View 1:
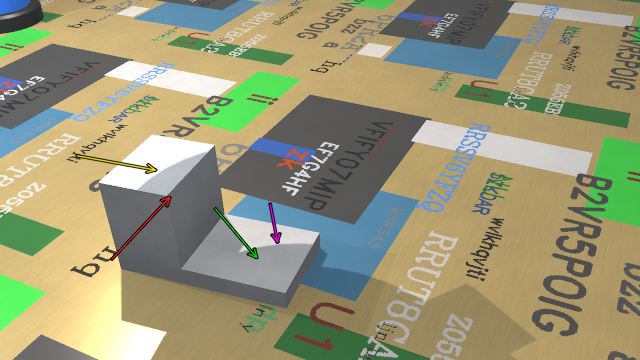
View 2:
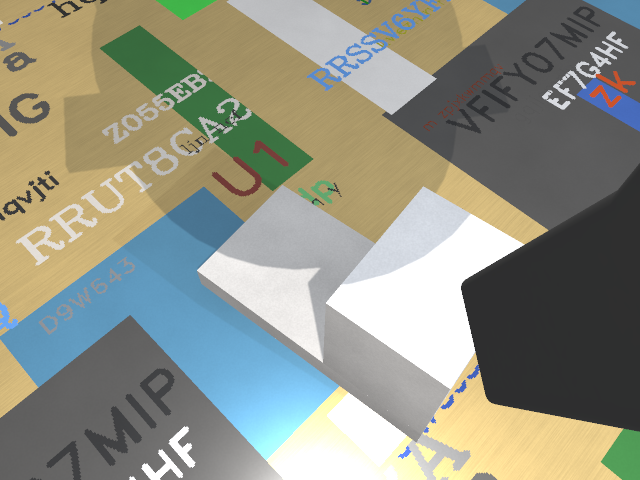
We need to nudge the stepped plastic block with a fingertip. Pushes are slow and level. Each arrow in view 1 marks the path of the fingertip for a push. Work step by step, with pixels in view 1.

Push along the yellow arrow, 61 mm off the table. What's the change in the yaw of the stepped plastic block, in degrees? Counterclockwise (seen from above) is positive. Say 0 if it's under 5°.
Center of mass: [186, 218]
Path: [77, 155] to [155, 169]
The line of the push goes through the center of mass.
That leaves almost no lever to turn it.
Answer: 0
